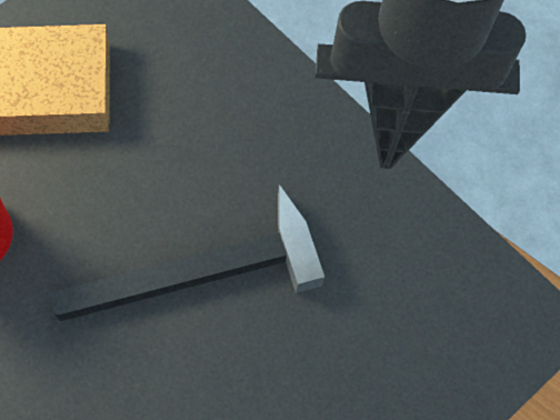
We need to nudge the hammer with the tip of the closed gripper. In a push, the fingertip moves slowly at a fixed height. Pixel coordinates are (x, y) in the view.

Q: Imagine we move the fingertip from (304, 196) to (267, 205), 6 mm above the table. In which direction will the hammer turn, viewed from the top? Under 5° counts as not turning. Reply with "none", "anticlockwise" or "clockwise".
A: anticlockwise
